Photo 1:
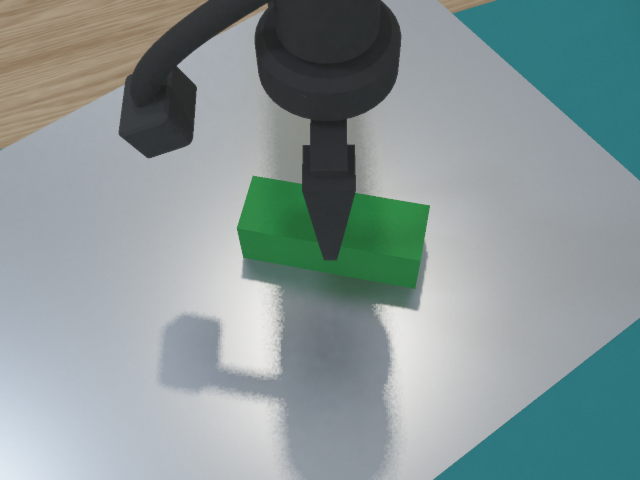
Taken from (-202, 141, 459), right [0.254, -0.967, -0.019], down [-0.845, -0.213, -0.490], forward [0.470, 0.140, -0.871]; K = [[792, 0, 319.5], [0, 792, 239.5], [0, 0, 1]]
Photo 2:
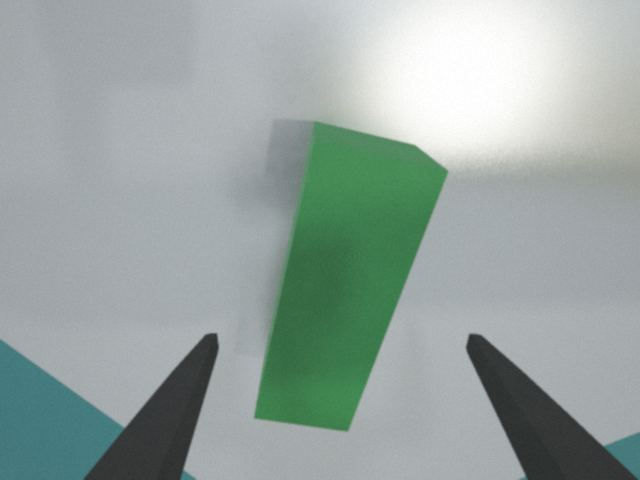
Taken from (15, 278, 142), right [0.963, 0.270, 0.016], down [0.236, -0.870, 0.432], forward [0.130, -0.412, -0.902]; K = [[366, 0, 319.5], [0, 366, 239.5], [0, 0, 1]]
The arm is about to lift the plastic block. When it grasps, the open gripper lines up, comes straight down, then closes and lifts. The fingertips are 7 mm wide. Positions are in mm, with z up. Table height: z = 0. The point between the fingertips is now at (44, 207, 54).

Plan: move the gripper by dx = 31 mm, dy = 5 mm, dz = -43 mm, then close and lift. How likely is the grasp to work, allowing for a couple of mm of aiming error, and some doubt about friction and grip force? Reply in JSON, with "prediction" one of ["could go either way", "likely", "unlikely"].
{"prediction": "unlikely"}

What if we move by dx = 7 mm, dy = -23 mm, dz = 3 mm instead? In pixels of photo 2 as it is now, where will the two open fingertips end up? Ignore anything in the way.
(225, 401) and (458, 401)

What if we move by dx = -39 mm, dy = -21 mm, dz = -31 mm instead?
(127, 307) and (324, 308)

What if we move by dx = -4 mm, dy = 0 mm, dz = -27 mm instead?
(224, 288) and (429, 289)

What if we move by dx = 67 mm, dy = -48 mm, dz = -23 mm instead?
(365, 419) and (537, 418)
